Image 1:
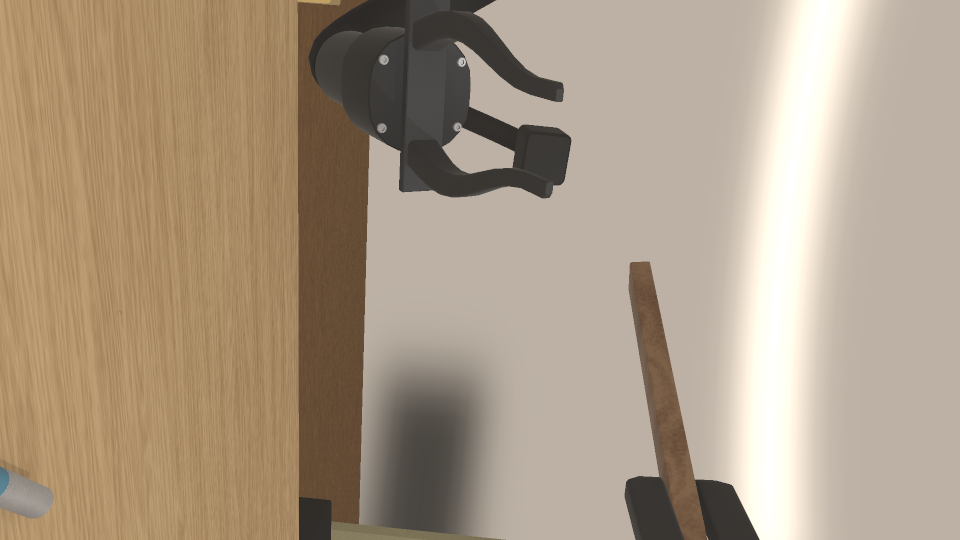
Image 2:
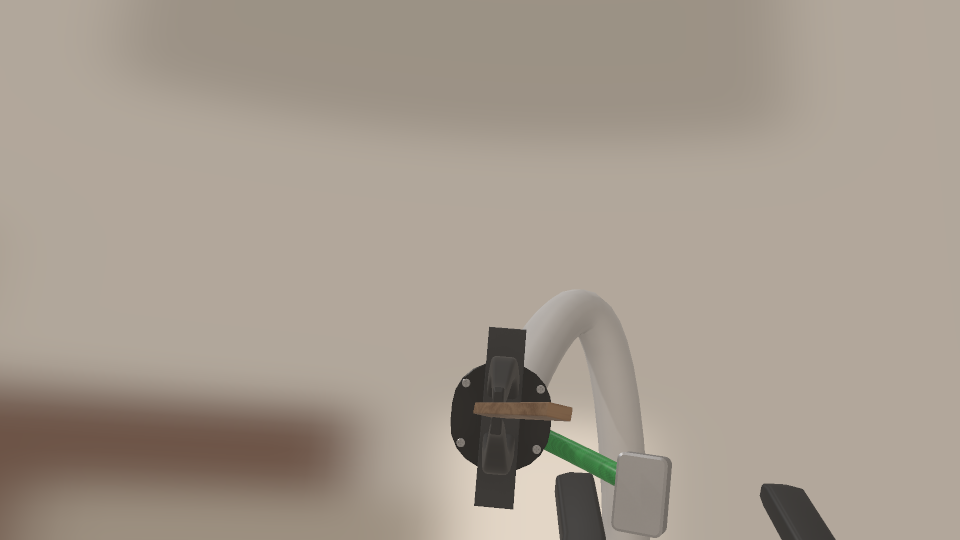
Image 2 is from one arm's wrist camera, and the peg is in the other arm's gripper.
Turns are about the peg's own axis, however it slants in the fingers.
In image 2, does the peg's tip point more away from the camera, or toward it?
toward
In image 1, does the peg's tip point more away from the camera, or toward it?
away
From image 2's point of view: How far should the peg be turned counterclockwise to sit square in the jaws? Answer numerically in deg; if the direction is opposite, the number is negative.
6.9
